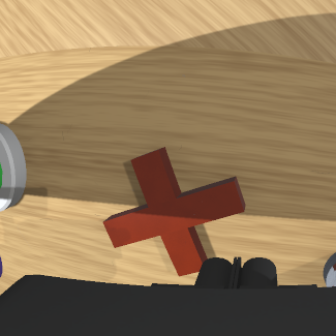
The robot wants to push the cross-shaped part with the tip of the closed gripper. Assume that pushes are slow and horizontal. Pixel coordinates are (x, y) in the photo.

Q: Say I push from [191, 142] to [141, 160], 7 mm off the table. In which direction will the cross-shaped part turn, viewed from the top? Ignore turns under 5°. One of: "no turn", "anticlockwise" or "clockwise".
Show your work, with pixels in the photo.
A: In the photo, it goes mostly left.
The center of mass is at [170, 214].
The push's line passes above the center of mass.
Pushing left, above the center of mass, turns it counterclockwise.
Answer: anticlockwise
